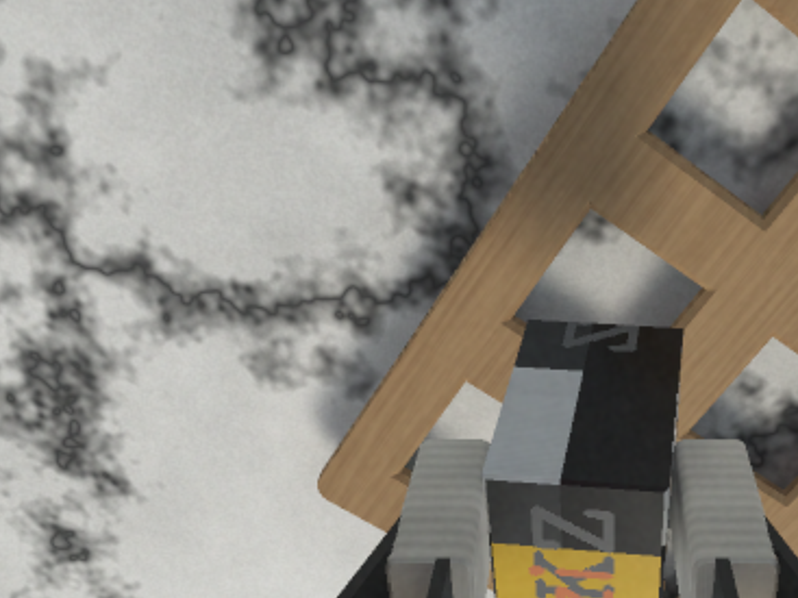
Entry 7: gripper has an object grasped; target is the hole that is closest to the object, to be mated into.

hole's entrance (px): (607, 307)
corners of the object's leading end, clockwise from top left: (532, 320), (680, 329), (673, 444), (538, 435)
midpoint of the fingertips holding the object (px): (582, 485)
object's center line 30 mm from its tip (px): (582, 512)
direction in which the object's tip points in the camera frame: [0.12, -0.66, 0.74]
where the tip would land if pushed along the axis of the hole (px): (606, 311)
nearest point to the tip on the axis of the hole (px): (606, 380)
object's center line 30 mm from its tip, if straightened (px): (604, 487)
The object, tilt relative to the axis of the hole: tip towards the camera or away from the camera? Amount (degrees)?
towards, 9°
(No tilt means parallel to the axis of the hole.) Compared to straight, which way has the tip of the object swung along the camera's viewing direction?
Toward the camera
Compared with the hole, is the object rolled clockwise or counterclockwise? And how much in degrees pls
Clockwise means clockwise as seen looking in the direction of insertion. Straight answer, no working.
counterclockwise, 35°
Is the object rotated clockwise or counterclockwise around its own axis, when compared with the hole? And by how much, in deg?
counterclockwise, 35°
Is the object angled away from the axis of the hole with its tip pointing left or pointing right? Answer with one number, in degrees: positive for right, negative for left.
6
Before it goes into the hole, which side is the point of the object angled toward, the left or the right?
It's angled toward the right.
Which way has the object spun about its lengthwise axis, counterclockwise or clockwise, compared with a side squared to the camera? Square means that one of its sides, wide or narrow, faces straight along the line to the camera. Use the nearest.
counterclockwise
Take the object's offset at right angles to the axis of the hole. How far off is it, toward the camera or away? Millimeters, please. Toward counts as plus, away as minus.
-0.8 mm
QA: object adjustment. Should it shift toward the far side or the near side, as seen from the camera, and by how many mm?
Near side, 0.8 mm
